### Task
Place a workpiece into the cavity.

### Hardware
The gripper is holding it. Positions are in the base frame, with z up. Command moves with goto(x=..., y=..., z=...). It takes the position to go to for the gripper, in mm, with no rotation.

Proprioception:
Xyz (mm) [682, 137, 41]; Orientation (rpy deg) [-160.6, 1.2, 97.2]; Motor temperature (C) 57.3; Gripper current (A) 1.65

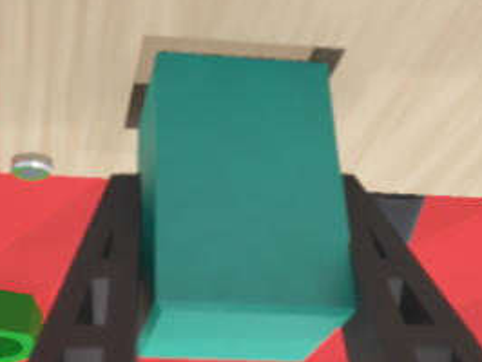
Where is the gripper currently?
[682, 137, 41]
